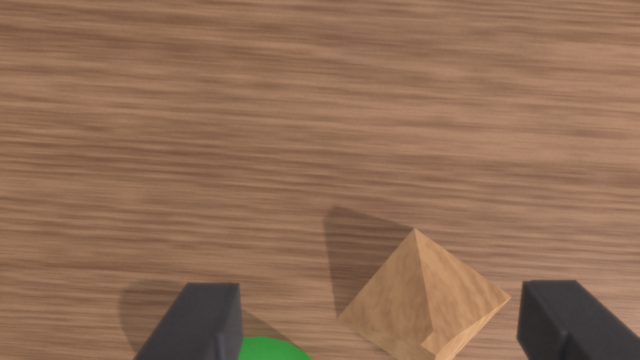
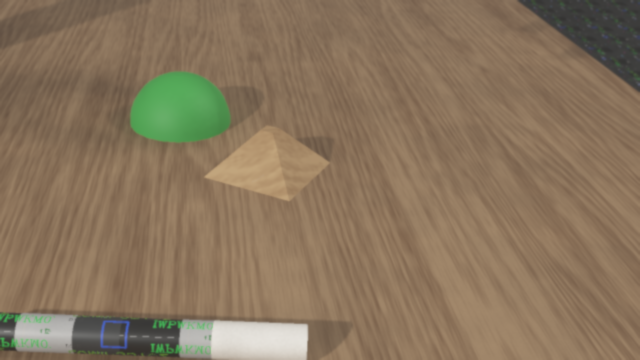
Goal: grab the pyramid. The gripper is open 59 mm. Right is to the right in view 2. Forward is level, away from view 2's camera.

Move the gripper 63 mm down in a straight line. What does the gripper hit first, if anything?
Nothing
